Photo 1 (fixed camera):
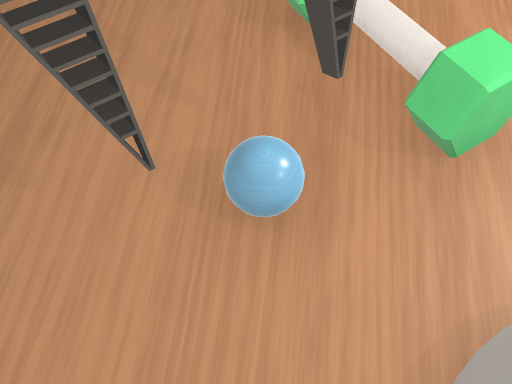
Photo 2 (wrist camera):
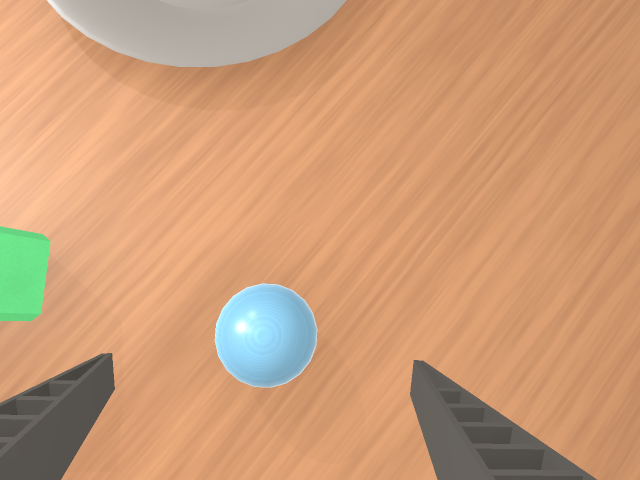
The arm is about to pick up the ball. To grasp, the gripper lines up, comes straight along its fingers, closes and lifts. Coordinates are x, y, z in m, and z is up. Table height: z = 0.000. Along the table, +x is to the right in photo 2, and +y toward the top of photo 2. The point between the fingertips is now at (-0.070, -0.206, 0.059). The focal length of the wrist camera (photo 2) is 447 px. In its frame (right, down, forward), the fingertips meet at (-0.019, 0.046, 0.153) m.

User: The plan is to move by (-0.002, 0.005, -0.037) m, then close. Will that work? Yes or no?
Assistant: Yes

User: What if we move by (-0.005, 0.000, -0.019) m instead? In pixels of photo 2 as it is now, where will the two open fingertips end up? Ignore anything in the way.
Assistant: (119, 366) and (386, 371)

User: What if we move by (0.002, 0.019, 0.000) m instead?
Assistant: (123, 314) and (414, 321)

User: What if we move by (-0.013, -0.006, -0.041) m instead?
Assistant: (119, 377) and (358, 382)
